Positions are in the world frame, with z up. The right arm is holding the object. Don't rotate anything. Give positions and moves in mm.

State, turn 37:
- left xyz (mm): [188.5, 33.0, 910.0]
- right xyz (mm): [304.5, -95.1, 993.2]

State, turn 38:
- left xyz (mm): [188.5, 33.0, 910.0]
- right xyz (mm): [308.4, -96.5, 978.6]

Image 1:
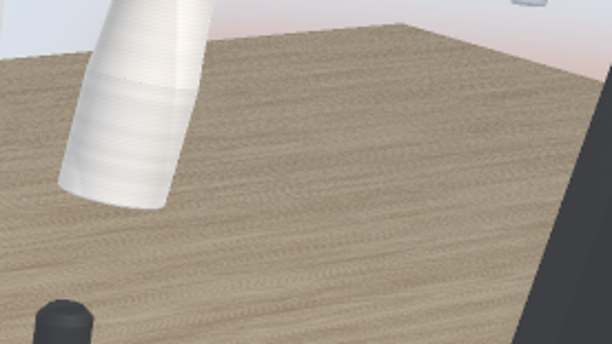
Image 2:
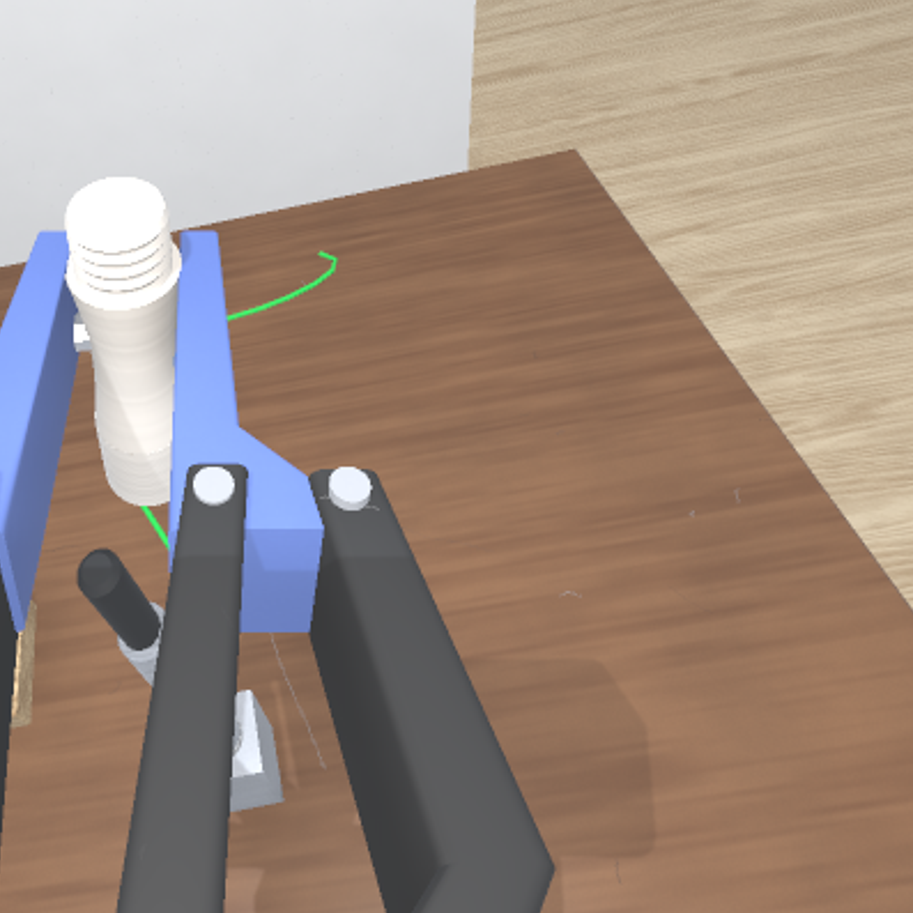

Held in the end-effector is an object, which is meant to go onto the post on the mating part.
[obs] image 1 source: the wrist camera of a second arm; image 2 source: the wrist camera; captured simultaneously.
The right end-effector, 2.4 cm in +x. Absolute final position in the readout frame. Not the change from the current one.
[332.4, -96.5, 978.6]

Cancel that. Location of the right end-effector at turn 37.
[304.5, -95.1, 993.2]

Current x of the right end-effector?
308.4
